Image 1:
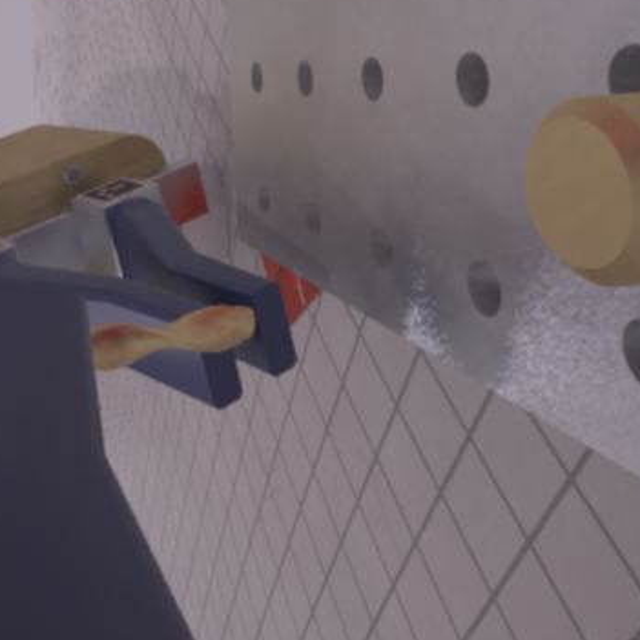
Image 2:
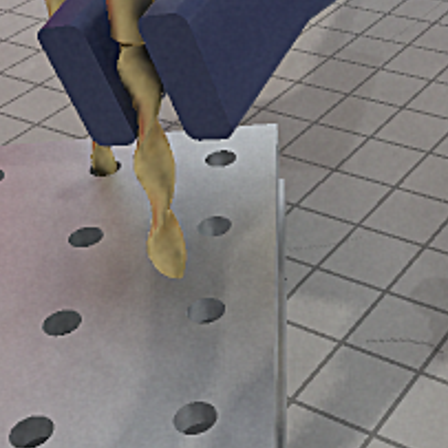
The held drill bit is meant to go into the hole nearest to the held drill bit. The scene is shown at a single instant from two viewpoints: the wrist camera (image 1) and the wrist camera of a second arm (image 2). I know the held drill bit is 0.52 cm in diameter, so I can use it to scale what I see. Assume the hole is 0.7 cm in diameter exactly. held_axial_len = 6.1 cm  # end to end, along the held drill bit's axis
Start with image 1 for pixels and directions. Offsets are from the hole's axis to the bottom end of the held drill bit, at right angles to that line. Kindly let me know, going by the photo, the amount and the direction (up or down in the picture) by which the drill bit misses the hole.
Down, 1 mm
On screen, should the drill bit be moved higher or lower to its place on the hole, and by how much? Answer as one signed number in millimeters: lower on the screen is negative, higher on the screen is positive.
+1 mm
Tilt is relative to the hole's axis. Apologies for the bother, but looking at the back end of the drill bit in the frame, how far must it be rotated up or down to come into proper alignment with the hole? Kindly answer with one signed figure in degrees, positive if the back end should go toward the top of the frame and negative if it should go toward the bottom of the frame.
+4°
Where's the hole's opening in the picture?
(483, 288)
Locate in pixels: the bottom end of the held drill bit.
(249, 322)
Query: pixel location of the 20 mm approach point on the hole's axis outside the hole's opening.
(329, 302)
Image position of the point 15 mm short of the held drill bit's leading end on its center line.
(127, 344)
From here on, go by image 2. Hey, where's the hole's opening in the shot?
(195, 417)
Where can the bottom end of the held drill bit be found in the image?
(169, 270)
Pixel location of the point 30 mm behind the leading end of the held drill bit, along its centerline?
(140, 68)
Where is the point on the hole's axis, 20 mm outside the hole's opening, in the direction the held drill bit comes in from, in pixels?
(171, 324)
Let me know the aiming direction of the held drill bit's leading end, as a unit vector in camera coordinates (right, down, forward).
[-0.02, 0.77, 0.64]
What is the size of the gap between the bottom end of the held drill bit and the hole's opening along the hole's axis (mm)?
30 mm
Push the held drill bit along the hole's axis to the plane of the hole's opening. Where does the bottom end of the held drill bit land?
(205, 417)
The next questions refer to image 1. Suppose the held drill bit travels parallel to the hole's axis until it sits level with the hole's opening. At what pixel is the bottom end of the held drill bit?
(484, 300)
